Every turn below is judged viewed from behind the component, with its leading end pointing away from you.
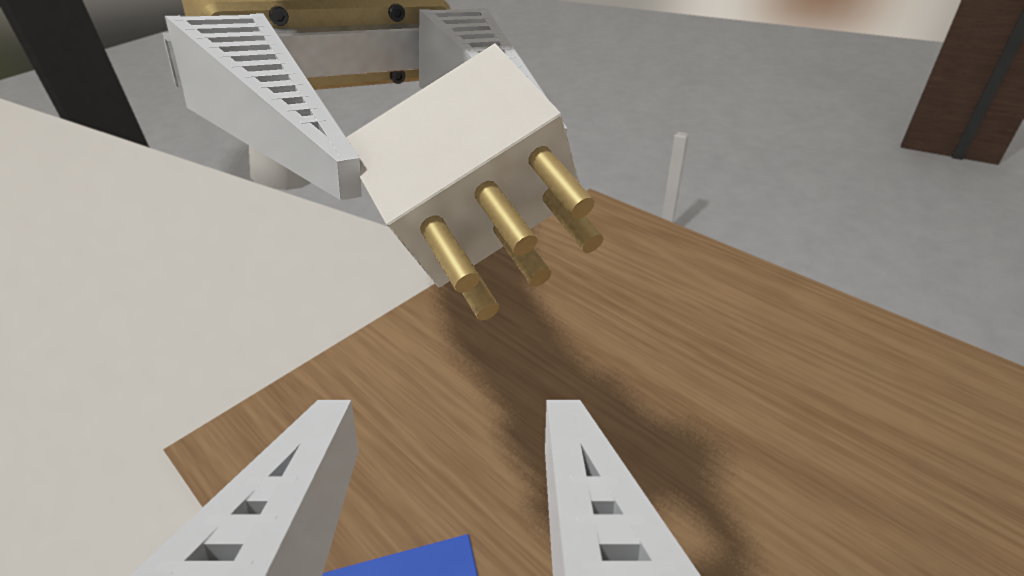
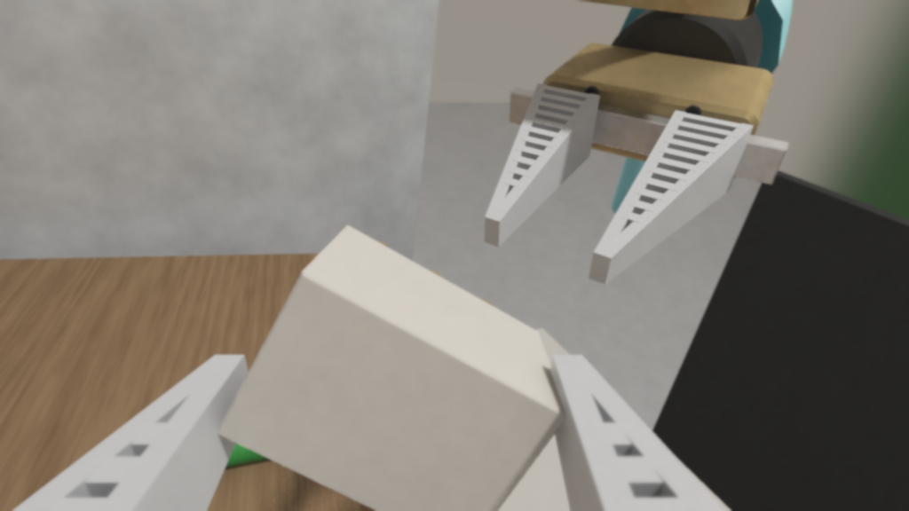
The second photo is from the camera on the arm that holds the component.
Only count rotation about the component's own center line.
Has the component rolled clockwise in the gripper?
yes
